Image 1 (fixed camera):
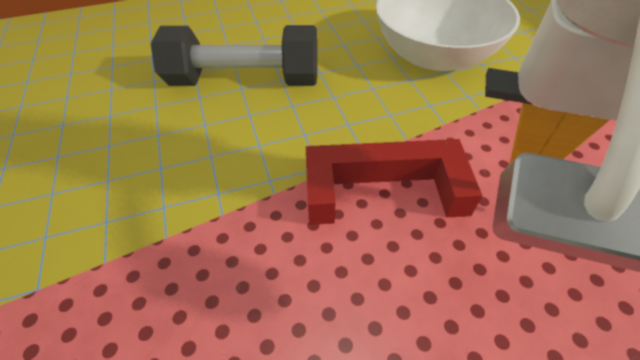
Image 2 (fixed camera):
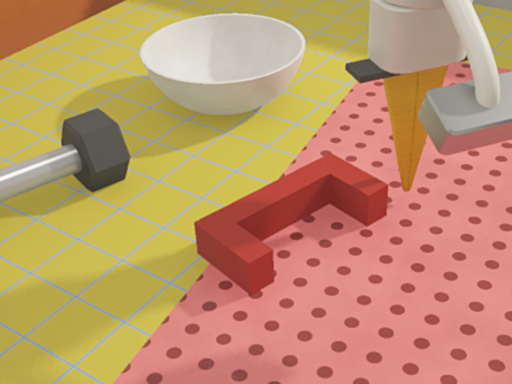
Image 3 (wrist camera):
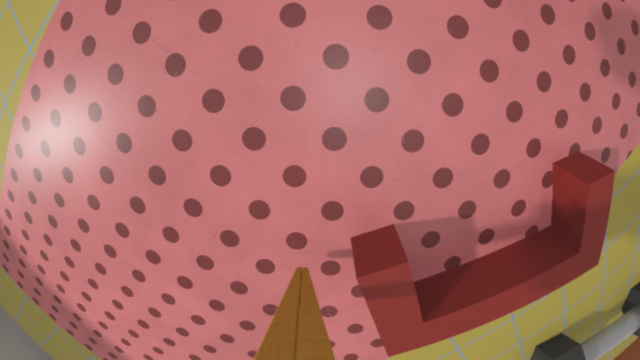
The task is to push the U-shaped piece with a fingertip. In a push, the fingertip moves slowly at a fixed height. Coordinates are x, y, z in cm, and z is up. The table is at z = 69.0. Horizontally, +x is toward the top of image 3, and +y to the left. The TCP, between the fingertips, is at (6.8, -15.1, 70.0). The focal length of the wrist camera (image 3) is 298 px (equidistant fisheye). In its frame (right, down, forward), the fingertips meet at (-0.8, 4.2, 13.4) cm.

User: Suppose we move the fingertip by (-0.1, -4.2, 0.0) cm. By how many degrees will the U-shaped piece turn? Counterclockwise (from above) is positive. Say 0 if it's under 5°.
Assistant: 0

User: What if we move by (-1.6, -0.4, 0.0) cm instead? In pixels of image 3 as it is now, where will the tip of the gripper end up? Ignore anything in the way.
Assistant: (311, 294)
